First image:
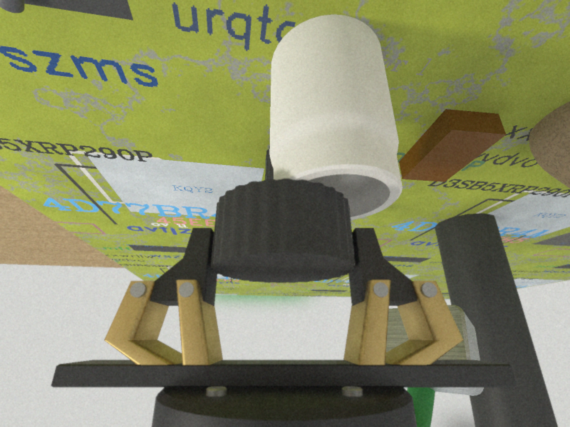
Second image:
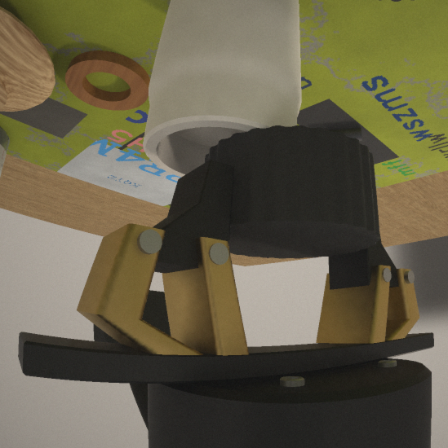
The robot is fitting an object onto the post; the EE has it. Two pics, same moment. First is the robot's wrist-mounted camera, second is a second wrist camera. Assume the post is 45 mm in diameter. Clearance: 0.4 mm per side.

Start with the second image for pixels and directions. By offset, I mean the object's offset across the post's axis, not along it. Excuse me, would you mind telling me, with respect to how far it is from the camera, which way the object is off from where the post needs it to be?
Too far from the camera
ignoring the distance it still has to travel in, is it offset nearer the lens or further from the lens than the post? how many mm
further from the lens, 4.1 mm
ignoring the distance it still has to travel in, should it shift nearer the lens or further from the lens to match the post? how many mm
nearer the lens, 4.1 mm
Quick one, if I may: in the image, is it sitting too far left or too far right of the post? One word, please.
right
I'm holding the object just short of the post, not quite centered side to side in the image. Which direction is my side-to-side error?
Rightward.
